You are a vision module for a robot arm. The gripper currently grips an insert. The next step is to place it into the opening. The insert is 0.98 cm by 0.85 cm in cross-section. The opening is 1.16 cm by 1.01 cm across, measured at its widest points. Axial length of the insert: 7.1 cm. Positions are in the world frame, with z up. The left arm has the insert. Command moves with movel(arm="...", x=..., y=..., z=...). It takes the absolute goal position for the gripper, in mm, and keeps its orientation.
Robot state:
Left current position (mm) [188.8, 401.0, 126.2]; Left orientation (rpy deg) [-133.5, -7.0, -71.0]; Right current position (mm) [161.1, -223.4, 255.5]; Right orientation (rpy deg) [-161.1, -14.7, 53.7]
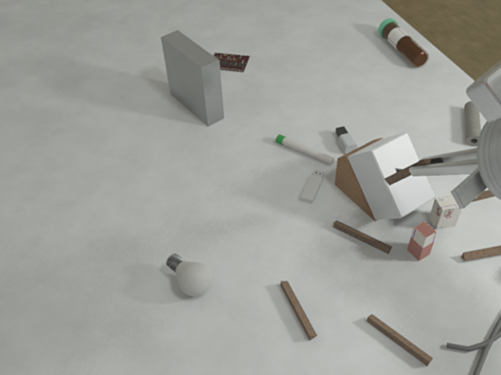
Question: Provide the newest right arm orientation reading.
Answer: [-161.1, -14.7, 53.7]
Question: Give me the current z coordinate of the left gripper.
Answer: 126.2 mm
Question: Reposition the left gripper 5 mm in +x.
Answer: movel(arm="left", x=193.8, y=401.0, z=126.2)
